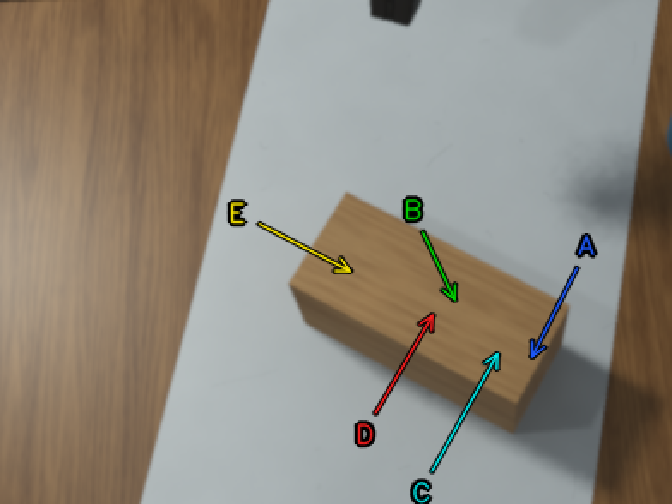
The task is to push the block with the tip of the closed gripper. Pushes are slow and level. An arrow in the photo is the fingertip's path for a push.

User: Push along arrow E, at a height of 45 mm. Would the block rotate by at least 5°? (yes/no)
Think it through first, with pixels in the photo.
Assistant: The push goes from (259, 223) to (349, 271).
In the photo, it goes mostly right.
The center of mass is at (431, 315). Projected to the push's height, it's at (430, 309).
The push's line passes through the center of mass.
Pushing right, through the center of mass, slides it with almost no turn.
Answer: no
